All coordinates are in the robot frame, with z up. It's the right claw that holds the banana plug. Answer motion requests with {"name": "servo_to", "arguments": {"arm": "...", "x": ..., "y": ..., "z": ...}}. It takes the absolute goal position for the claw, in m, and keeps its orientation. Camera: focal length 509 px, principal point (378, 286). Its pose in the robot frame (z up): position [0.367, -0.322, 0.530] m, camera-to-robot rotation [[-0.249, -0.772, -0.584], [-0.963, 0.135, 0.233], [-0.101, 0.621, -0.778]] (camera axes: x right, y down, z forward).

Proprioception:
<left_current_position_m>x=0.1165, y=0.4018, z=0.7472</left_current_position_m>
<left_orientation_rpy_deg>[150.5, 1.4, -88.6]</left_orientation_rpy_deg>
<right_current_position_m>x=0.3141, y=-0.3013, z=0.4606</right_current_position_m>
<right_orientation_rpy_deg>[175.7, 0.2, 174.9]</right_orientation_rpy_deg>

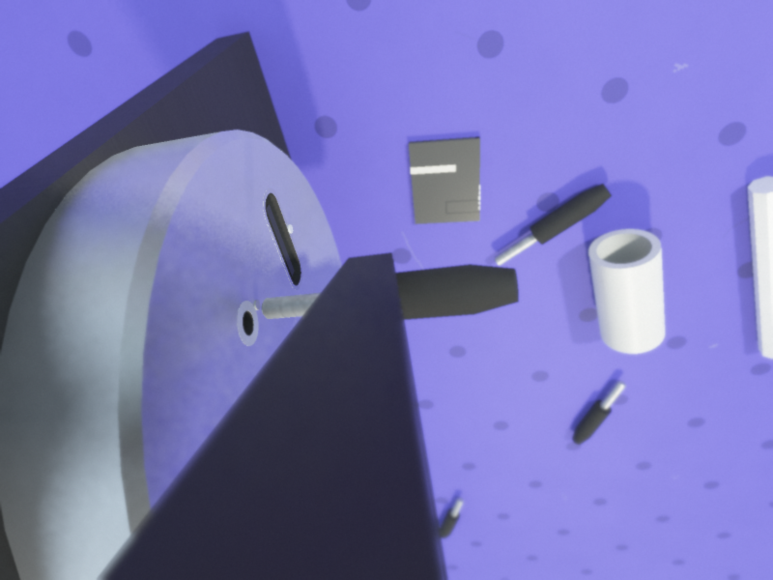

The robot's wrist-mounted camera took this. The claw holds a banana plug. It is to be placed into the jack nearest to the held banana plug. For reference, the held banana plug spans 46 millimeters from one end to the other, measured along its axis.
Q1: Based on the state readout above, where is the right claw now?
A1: x=0.3141, y=-0.3013, z=0.4606

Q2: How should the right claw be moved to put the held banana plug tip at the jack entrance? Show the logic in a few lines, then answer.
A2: Now at x=0.3141, y=-0.3013, z=0.4606
Move by x=0.0002, y=0.0022, z=0.0039
x: 0.3141 + 0.0002 = 0.3143
y: -0.3013 + 0.0022 = -0.2991
z: 0.4606 + 0.0039 = 0.4645
=> {"name": "servo_to", "arguments": {"arm": "right", "x": 0.3143, "y": -0.2991, "z": 0.4645}}
